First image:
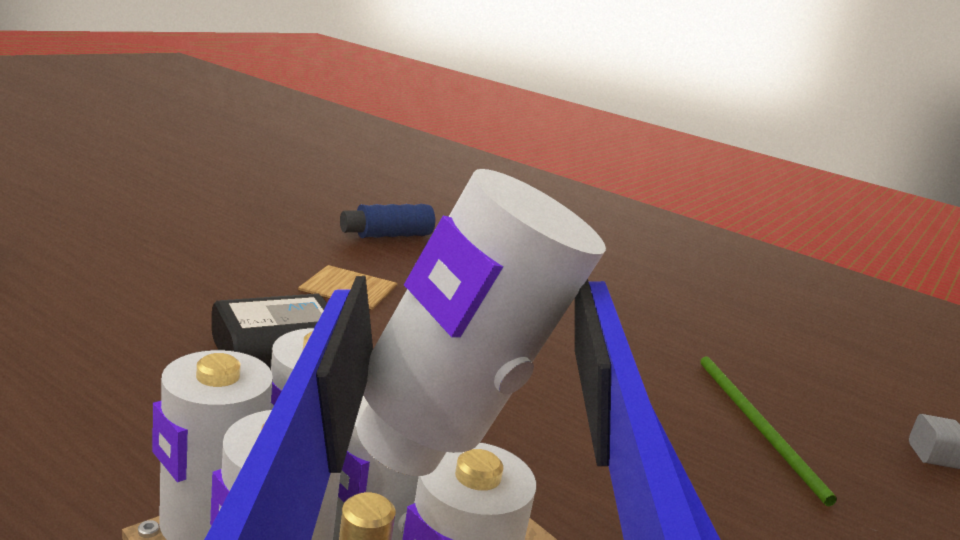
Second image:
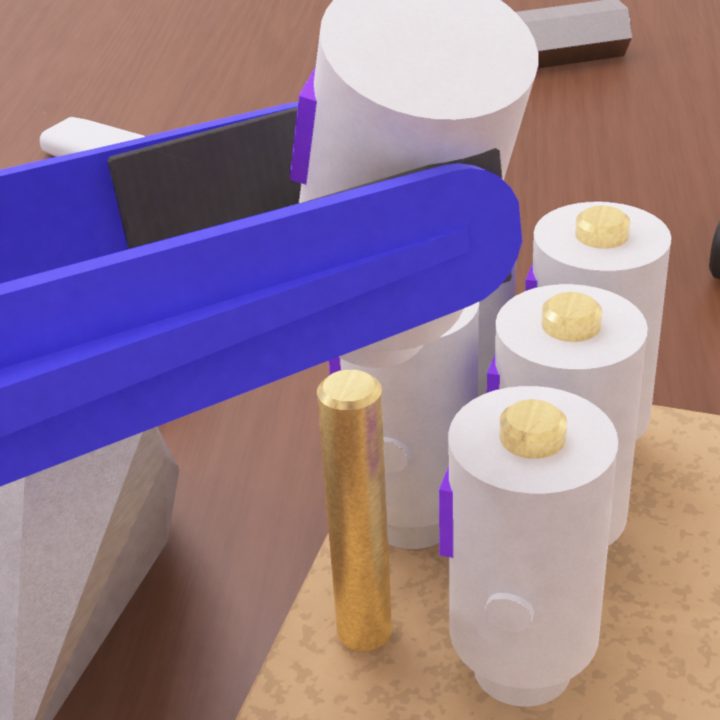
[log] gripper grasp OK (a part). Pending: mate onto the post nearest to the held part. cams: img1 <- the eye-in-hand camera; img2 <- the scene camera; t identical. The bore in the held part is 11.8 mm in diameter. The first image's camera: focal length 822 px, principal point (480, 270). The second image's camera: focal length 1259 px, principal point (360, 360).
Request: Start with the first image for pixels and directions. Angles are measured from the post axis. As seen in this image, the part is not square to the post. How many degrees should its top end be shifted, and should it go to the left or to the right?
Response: 20 degrees, to the left
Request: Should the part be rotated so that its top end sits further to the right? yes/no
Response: no
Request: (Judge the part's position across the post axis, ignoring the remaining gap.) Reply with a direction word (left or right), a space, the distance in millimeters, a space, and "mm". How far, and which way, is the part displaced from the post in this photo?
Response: right 3.9 mm
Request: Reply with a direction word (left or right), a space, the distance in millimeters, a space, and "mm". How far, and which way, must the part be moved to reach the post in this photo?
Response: left 3.9 mm
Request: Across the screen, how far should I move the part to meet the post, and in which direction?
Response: 3.9 mm to the left
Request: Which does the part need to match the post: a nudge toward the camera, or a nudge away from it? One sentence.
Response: It needs a nudge toward the camera.
